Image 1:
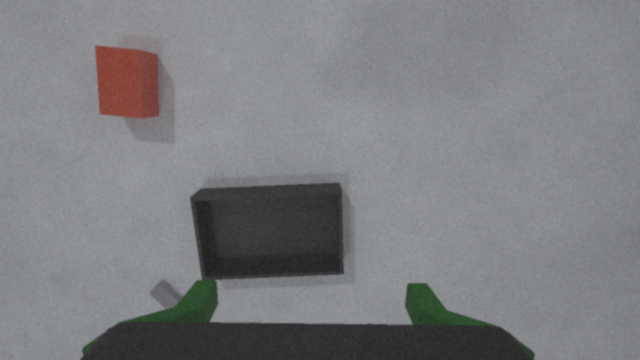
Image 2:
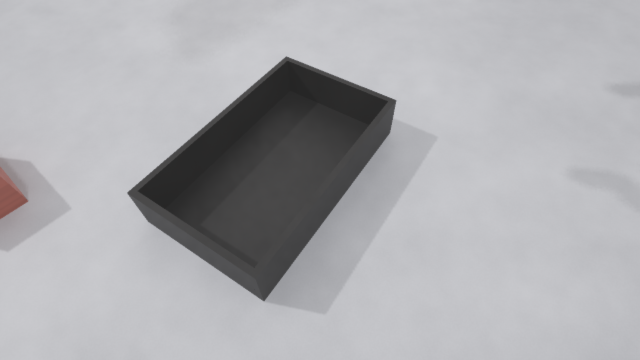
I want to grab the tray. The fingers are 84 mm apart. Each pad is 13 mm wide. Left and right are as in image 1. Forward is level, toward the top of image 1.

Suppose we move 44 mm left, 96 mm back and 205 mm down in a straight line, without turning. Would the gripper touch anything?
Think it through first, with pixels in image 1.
Path of the gripper's tip: (312, 294) to (275, 263)
Height above the table: 208 mm to 4 mm
After 202 mm, a finger hits the tray at (325, 272).
Answer: Yes
